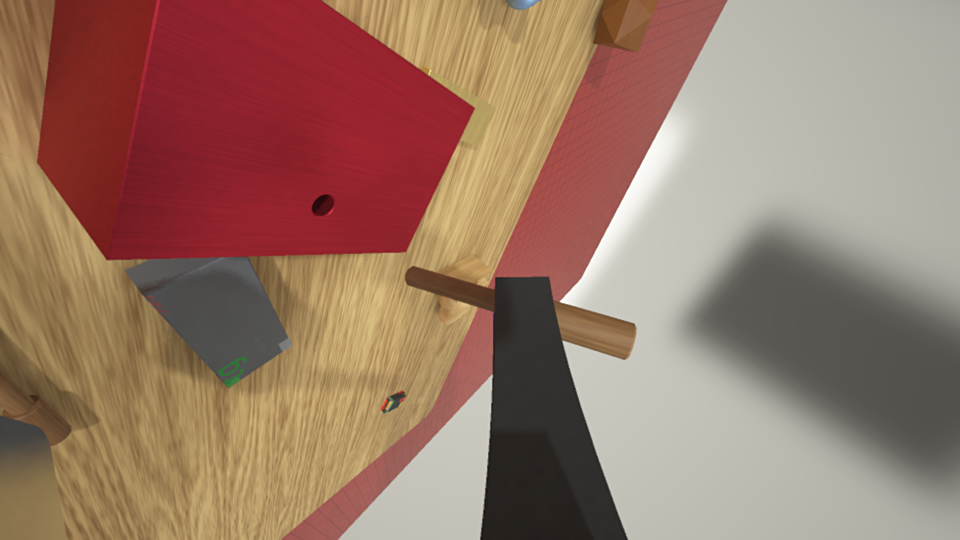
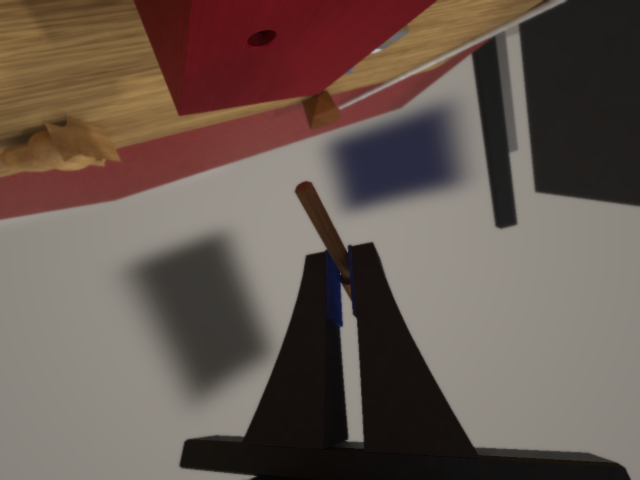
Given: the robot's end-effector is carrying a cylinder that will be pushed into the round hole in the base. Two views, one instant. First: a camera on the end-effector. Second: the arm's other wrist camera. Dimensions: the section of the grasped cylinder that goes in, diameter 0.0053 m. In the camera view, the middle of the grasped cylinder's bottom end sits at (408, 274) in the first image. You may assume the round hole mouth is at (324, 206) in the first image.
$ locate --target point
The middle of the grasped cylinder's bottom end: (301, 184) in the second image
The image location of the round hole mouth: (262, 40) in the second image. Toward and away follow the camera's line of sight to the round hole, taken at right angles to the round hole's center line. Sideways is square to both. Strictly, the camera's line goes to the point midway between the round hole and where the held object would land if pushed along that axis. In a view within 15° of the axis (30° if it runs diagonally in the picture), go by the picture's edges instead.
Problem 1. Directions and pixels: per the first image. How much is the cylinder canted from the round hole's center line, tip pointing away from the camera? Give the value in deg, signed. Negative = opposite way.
-1
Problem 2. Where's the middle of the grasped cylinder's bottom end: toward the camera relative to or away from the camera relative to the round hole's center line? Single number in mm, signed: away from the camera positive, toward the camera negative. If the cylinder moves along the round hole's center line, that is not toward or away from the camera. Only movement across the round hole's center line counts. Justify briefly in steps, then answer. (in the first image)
The first image: tip at (408, 274), round hole at (324, 206)
The second image: tip at (301, 184), round hole at (262, 40)
Let g be the gap along the axis, d the offset away from the first image's camera, and s the offset downward in the first image
s ≈ 0.0 mm
In the first image it looks 25.9 mm out along the axis: 0.71 g + 0.7 d = 25.9
In the second image it looks -1.0 mm across the axis (right is positive): -0.81 d - 0.58 s = -1.0
Solving: g = 35.3 mm, d = 1.2 mm
So: 1.2
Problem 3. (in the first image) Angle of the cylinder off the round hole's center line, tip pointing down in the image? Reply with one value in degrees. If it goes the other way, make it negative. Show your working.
Tip at (408, 274)
50 mm back along its center line: (605, 334)
If it were straight, that would be at (570, 407)
The difference has a component of 79.5 px up in the image
At about 4.6 px/mm, that's 79.5 / 4.6 = 17.3 mm
Its rear end leans asin(17.3 / 50) = 20° that way, so its tip points down in the image
So: 20
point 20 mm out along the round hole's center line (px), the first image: (368, 242)
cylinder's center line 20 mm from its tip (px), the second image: (331, 239)
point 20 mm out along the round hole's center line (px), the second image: (288, 126)
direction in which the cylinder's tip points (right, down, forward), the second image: [-0.43, -0.75, -0.50]
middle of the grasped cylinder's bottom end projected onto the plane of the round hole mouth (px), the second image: (258, 43)
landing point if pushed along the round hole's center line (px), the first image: (326, 208)
